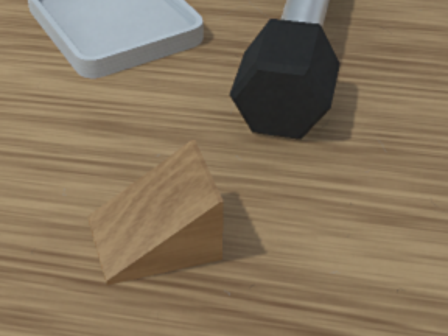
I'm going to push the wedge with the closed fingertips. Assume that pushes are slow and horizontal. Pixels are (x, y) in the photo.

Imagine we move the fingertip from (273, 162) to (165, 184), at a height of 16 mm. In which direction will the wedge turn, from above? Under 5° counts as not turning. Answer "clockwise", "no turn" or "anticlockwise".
anticlockwise
